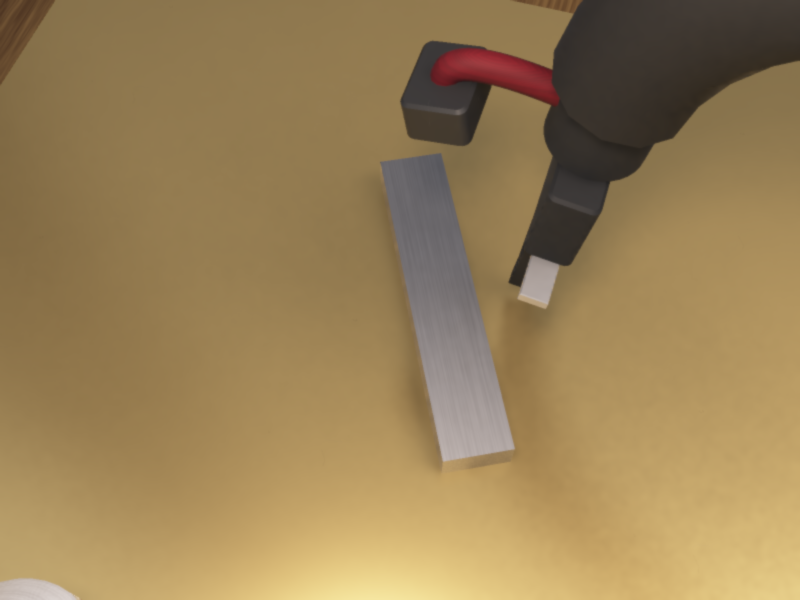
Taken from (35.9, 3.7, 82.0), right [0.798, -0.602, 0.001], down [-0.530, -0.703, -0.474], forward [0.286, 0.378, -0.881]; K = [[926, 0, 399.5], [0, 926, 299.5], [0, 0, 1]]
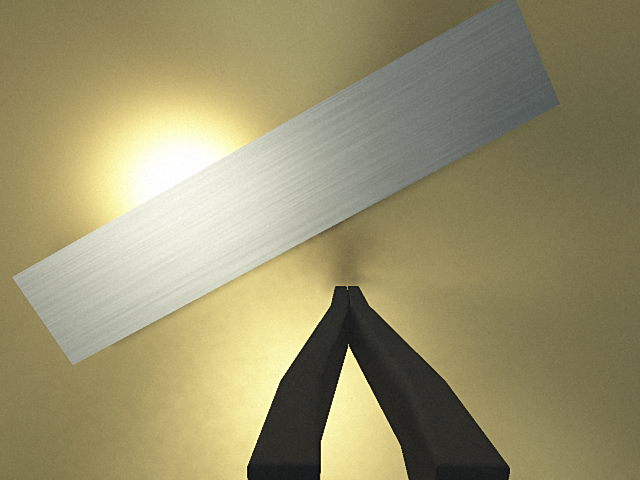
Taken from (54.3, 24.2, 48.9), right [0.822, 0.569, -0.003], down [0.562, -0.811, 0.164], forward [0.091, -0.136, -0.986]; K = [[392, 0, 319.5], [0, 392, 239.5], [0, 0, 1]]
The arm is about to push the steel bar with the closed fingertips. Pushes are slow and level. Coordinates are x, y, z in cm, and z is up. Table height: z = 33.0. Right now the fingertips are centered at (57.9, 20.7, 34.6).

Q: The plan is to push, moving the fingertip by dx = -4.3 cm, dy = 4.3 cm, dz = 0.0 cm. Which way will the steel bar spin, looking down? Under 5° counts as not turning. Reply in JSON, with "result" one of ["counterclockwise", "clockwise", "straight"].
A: {"result": "counterclockwise"}

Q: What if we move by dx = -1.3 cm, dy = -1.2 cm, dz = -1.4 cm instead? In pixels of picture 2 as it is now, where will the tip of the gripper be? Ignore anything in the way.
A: (300, 301)
